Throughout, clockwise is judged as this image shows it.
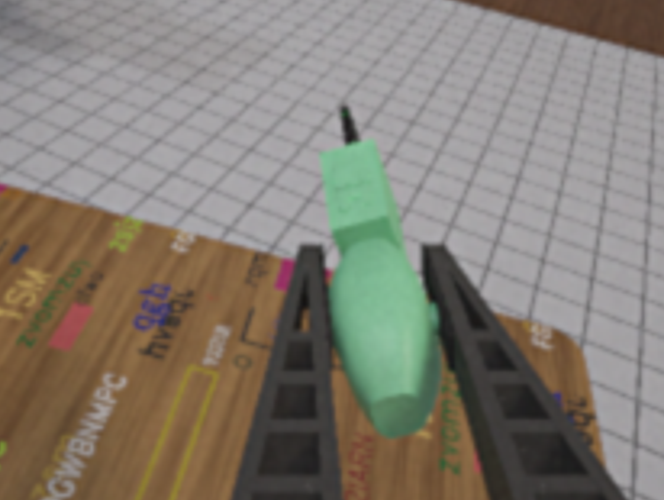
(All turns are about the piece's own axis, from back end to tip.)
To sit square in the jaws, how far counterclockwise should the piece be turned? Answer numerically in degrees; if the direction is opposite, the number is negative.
-17
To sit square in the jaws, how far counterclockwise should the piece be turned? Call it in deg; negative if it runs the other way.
-17
